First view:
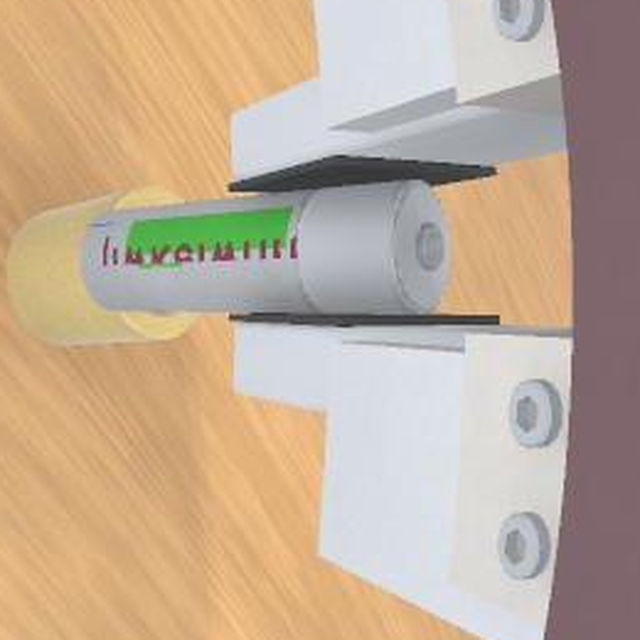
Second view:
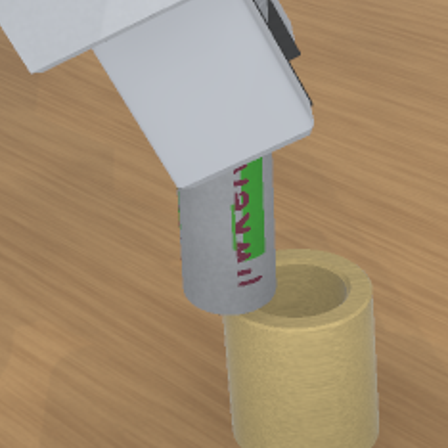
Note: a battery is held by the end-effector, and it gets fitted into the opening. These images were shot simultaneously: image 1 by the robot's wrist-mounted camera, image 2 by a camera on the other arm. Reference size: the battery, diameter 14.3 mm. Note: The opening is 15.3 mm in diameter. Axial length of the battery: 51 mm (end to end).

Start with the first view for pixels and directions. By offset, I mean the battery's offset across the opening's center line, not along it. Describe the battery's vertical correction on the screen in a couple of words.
Move it down
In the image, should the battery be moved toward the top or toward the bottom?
Bottom
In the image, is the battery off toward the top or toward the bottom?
Top
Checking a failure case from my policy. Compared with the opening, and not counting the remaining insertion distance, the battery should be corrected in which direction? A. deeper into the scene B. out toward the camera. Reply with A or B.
A
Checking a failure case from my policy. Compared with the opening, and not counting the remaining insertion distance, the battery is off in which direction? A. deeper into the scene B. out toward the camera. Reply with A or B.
B
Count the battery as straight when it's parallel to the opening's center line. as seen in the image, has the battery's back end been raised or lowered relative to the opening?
it's been lowered.
